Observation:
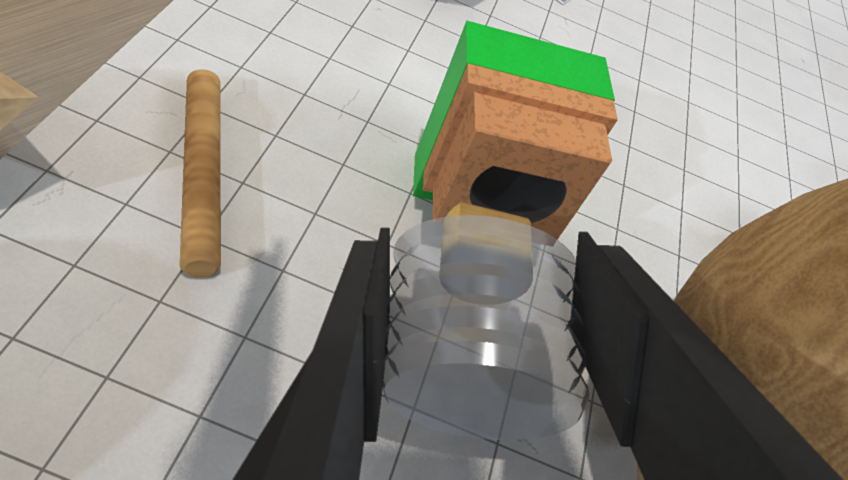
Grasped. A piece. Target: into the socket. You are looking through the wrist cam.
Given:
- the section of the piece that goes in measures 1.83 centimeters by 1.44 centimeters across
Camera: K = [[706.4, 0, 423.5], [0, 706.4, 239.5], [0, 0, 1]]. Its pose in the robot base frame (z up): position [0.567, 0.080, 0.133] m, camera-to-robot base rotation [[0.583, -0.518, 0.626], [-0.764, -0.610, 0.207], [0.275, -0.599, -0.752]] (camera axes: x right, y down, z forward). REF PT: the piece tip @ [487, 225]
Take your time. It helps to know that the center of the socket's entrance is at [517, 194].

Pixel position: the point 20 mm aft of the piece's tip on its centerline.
[485, 304]
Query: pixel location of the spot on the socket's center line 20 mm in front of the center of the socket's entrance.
[523, 266]
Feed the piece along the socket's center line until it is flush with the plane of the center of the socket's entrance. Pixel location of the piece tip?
[485, 183]
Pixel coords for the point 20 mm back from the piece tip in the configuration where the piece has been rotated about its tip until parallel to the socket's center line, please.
[490, 305]
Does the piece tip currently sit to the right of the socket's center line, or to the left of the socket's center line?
left
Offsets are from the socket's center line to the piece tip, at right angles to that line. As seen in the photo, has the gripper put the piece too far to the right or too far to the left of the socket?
It has put it too far to the left.
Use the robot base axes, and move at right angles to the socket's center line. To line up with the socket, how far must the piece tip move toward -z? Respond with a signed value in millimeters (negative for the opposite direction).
1.0
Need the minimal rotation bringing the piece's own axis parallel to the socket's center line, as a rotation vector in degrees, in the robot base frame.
[0, 0, 3]
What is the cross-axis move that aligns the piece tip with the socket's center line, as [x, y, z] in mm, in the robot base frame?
[4.6, -6.4, -1.0]
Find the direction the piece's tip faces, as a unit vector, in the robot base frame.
[0.84, 0.54, 0.00]
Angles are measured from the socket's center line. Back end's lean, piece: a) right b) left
b
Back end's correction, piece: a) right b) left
a
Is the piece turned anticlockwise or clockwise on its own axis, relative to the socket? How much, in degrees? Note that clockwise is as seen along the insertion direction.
1° anticlockwise
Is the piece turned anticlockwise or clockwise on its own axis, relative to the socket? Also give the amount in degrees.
1° anticlockwise
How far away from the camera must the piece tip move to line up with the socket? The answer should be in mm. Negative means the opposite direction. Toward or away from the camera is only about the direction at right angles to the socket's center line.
4.0
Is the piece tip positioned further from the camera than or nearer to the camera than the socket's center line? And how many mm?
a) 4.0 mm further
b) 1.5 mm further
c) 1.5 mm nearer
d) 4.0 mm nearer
d
